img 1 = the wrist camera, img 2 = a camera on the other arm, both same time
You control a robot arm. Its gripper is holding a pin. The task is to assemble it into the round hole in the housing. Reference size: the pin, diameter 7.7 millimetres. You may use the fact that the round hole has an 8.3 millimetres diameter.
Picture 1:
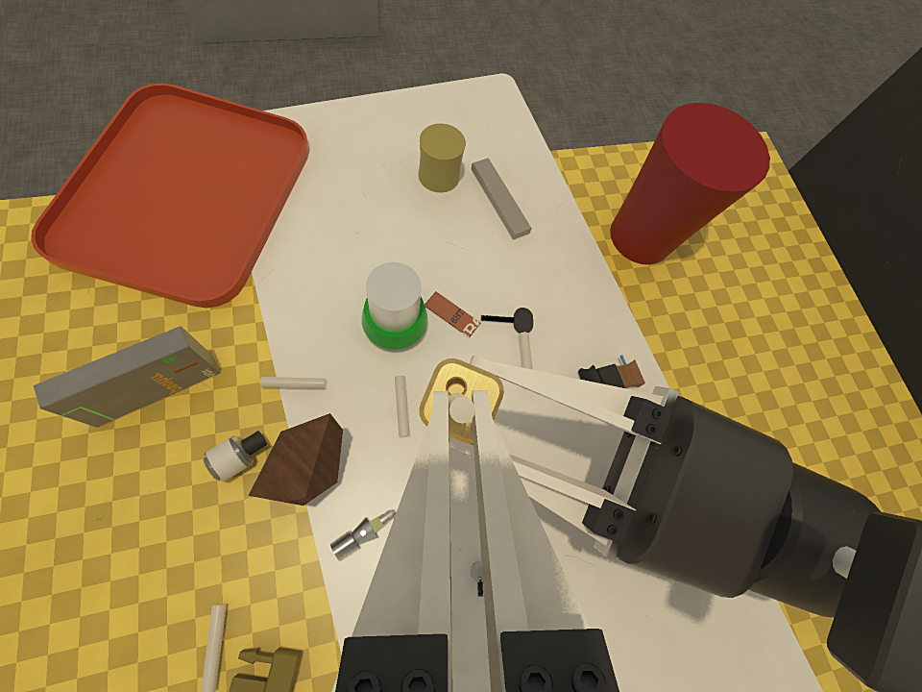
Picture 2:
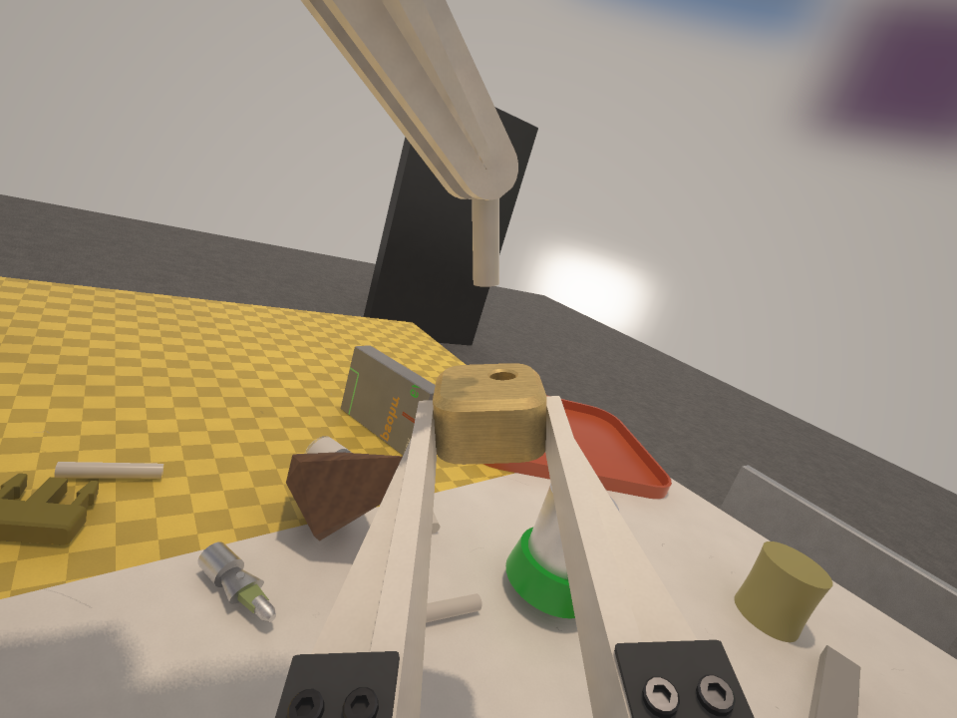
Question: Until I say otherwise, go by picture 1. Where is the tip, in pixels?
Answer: [457, 402]
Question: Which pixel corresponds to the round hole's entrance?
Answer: [456, 387]
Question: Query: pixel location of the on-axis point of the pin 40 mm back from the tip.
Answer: [461, 409]
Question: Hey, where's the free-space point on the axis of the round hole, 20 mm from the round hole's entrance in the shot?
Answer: [457, 389]
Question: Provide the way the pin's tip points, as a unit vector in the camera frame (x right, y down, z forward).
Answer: [-0.04, 0.07, 1.00]
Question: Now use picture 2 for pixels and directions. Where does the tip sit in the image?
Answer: [486, 283]
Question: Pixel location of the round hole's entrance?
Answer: [502, 374]
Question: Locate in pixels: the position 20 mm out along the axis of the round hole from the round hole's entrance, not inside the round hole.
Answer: [501, 313]
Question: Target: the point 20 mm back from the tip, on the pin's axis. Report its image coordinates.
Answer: [485, 213]
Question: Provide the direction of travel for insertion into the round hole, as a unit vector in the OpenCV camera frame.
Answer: [0.03, 0.94, 0.34]
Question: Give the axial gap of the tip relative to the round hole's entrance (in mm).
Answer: 29.6 mm
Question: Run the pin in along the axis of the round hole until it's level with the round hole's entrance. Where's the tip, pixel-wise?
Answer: [488, 376]
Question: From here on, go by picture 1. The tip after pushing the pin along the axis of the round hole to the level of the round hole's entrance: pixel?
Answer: [456, 398]
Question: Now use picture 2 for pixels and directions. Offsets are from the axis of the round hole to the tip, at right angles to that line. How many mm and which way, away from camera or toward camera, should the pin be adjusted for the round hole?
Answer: 2.0 mm away from the camera.
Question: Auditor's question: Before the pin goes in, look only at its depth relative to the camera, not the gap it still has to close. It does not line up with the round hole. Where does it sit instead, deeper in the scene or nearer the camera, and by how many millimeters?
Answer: Nearer the camera, 2.0 mm
